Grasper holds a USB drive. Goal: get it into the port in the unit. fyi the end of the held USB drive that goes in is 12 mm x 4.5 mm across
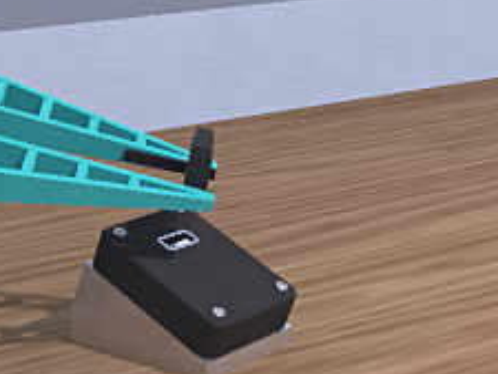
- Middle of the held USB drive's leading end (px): [188, 217]
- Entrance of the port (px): [178, 240]
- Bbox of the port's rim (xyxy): [160, 231, 196, 248]
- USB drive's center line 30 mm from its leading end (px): [202, 146]
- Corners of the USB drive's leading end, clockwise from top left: [183, 204], [196, 206], [193, 229], [180, 227]
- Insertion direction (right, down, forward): [-0.29, 0.89, 0.36]
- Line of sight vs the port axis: 59°
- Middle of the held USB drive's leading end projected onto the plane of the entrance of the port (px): [180, 241]

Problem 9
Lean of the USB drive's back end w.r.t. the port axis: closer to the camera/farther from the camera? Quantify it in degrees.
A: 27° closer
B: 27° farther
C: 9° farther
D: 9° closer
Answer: D

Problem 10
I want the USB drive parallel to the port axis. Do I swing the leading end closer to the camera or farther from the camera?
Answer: Closer

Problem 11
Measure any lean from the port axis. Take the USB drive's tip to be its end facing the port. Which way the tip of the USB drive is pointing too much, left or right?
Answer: It points too much to the right.

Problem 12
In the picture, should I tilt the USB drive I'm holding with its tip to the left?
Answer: Yes

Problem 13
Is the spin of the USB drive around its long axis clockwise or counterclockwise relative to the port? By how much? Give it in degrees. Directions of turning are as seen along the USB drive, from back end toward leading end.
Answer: Hard to tell from this view: somewhere between 34° counterclockwise and 62° counterclockwise. A closer look or another angle would help.

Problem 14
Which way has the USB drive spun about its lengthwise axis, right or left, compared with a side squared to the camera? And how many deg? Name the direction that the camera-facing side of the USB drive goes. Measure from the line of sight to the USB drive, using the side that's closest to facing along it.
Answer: Can't tell exactly from this view: somewhere between 17° left and 12° right. A closer look or another angle would help.
